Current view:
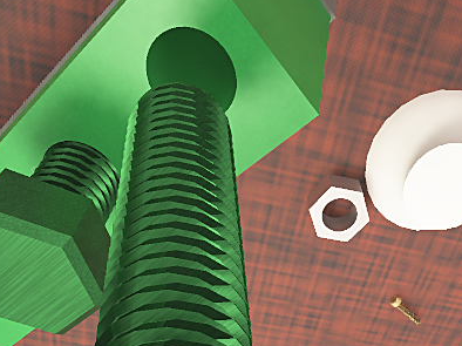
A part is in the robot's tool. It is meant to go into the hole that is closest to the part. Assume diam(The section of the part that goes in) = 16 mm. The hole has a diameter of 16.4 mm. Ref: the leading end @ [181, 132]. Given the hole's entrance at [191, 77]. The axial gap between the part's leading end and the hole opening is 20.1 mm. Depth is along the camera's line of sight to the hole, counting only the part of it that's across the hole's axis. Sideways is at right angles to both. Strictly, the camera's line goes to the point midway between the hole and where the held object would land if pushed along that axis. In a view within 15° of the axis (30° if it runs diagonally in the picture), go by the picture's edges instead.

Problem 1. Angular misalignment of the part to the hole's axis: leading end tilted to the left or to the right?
Left
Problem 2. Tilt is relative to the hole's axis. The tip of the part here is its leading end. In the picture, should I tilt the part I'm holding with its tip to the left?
No
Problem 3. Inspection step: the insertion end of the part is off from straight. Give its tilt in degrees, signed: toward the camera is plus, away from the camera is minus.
-7°
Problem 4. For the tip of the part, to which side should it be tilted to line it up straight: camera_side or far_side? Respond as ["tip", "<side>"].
["tip", "camera_side"]
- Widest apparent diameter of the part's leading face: 97 px
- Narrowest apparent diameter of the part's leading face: 87 px
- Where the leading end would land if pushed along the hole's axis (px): [204, 78]
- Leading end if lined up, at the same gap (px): [166, 131]
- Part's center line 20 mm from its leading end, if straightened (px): [150, 204]
